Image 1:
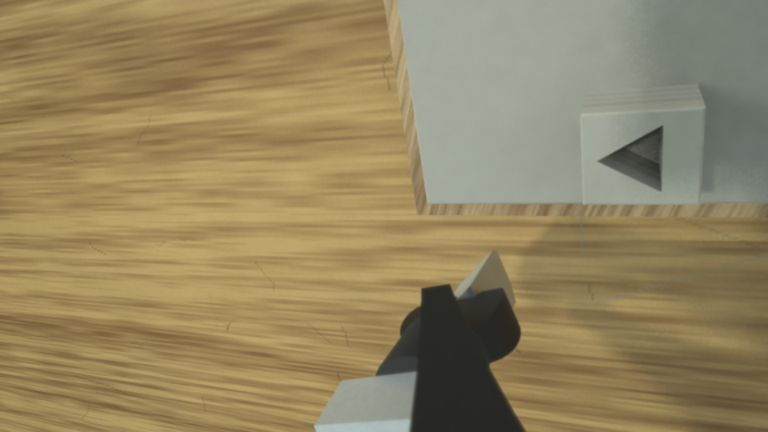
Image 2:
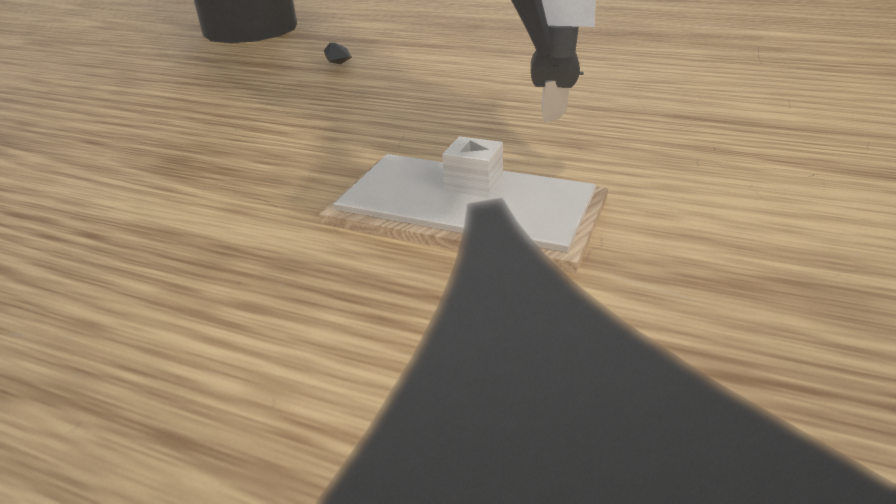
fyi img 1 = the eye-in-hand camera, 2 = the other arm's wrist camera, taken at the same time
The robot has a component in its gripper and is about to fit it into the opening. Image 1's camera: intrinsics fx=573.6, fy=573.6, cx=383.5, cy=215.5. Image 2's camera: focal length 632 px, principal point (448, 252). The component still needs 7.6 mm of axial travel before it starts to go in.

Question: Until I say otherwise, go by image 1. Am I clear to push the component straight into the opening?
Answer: Not yet. Swing the component's back end 4° right, pivoting on its tip. Twist it 18° clockwise, as seen from its back end. Shift the component 19.9 mm right and 25.5 mm towards the camera. Then guide it straight in.
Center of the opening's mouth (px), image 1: (639, 160)
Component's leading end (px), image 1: (494, 269)
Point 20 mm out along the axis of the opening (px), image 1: (639, 205)
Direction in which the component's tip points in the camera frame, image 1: [0.43, -0.40, 0.81]
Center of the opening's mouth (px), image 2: (472, 147)
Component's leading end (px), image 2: (549, 118)
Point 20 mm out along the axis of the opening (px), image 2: (471, 99)
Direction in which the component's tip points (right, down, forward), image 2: [0.00, 0.80, 0.60]
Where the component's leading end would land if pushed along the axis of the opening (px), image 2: (548, 136)
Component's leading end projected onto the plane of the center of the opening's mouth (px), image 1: (502, 251)
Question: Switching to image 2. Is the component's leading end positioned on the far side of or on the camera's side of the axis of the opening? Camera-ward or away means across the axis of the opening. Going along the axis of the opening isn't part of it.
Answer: Far side
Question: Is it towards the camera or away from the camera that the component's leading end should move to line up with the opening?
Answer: Towards
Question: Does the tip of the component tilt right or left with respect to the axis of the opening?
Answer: Left
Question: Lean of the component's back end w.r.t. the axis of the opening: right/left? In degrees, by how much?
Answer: Right, 3°
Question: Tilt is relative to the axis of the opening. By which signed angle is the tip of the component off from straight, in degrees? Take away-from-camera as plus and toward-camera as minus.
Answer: +2°
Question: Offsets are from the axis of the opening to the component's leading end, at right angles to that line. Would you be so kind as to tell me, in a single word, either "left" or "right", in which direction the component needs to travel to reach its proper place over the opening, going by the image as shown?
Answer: left
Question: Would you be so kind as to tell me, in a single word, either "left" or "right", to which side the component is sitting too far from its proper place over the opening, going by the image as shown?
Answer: right
